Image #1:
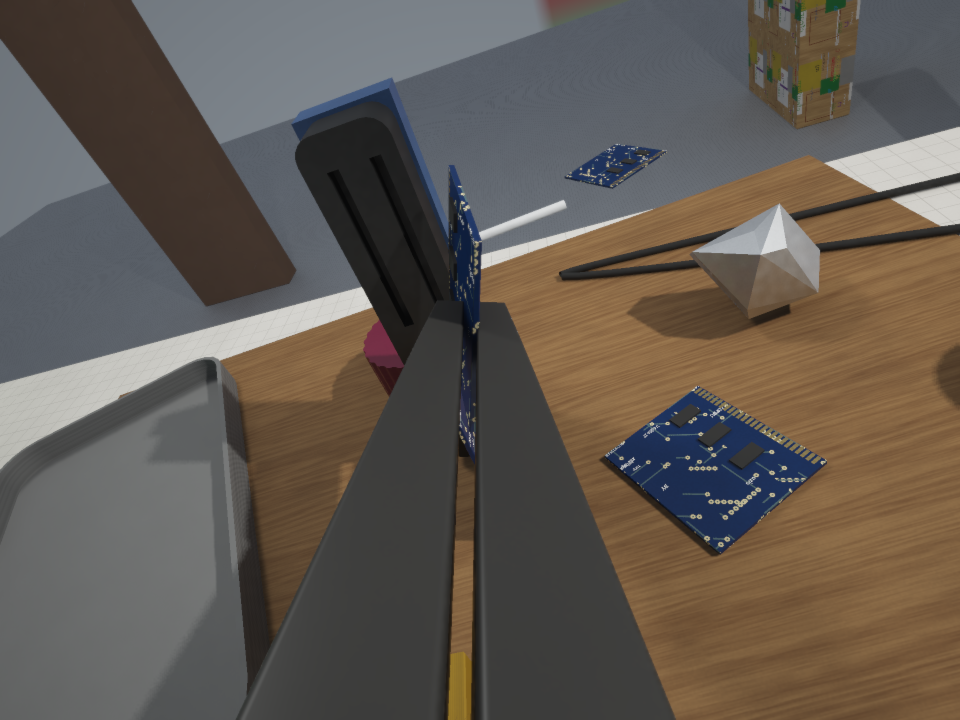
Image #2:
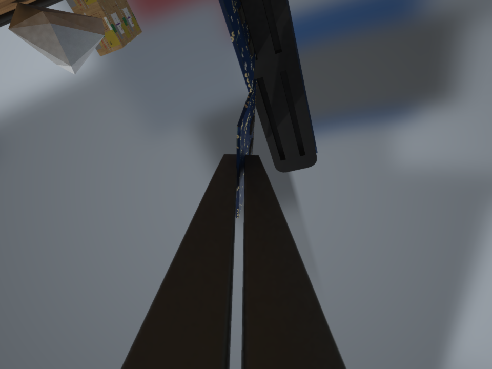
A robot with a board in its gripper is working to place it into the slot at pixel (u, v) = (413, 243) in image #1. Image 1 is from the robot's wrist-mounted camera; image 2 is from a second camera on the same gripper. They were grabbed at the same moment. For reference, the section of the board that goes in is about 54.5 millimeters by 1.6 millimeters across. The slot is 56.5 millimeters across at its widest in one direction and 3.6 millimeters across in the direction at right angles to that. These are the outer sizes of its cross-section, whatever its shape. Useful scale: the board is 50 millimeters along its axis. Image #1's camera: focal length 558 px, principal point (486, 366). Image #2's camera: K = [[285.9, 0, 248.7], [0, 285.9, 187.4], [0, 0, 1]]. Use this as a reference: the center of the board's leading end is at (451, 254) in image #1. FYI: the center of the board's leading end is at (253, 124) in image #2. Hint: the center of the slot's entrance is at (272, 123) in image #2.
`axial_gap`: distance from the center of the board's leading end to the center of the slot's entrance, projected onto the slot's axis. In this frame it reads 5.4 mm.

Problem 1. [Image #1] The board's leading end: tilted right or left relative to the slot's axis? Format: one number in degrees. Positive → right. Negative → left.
-5.7
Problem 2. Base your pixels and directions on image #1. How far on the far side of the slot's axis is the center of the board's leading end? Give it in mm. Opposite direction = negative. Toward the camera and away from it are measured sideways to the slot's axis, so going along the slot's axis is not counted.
0.4
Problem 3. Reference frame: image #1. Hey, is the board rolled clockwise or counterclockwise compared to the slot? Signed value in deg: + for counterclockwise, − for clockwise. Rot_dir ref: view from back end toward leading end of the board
-19.9
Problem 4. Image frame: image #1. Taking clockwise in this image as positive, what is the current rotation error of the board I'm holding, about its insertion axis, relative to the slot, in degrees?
+19.9°
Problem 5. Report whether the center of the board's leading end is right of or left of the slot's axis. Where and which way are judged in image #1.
right
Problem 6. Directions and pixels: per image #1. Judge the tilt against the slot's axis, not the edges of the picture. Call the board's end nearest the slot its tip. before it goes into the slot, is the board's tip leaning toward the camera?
no
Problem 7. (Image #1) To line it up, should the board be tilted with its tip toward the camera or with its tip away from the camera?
Tilt it 2.0° with its tip toward the camera.
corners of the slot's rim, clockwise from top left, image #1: (368, 158), (380, 154), (449, 313), (439, 316)
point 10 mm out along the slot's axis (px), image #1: (411, 259)
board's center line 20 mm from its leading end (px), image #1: (459, 287)
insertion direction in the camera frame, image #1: [-0.06, -0.63, 0.77]
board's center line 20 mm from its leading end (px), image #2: (247, 143)
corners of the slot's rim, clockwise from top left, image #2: (256, 78), (262, 76), (286, 159), (280, 160)
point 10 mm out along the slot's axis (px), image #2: (272, 131)
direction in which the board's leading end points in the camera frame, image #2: [0.15, -0.66, 0.73]
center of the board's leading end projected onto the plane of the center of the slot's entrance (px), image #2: (253, 120)
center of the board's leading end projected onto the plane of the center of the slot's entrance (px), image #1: (451, 246)
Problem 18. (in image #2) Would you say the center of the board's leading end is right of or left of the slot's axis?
left
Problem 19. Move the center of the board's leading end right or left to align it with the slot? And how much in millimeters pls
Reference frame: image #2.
11.6 mm right
